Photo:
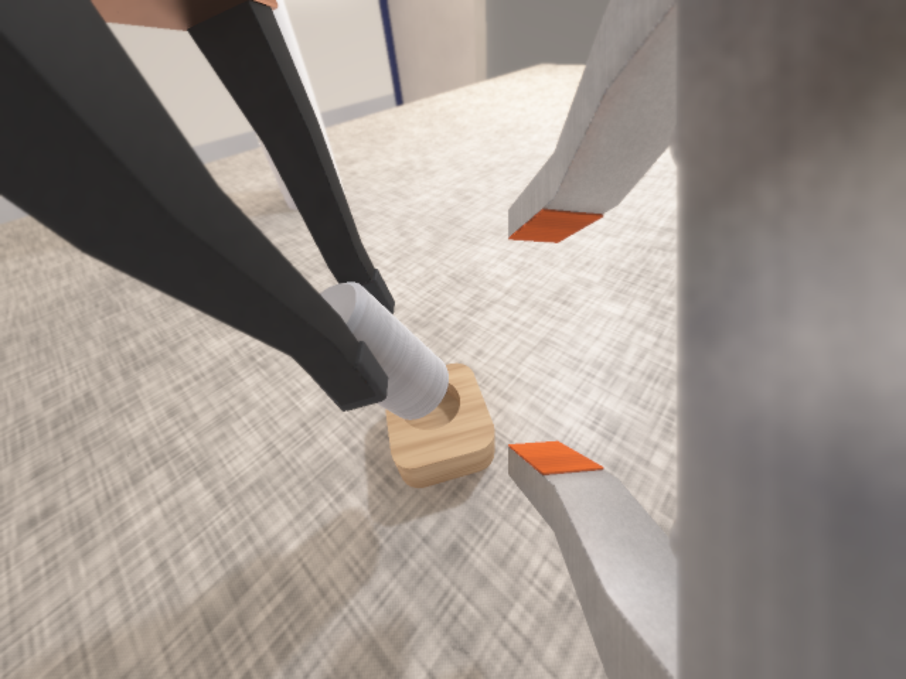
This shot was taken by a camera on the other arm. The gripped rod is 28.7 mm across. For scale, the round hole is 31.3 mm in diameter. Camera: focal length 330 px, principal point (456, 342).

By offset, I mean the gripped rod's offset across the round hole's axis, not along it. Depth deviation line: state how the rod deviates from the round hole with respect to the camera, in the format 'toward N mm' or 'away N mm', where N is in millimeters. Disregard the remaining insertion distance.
toward 14.4 mm
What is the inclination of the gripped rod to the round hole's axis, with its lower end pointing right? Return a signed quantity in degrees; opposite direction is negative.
24.7
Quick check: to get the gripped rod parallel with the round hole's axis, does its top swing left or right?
Right
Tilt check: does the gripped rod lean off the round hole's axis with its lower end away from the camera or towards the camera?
Away
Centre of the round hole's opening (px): (430, 402)
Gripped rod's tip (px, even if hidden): (420, 388)
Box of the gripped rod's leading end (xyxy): [396, 361, 446, 416]
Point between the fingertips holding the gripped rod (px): (372, 347)
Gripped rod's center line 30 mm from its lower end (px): (375, 354)
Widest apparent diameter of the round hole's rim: 60 px
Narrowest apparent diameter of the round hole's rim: 50 px
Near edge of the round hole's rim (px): (436, 428)
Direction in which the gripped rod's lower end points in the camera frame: [0.46, 0.50, 0.74]
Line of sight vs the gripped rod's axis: 41.8°
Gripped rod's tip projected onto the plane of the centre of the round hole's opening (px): (430, 428)
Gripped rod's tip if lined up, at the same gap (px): (420, 361)
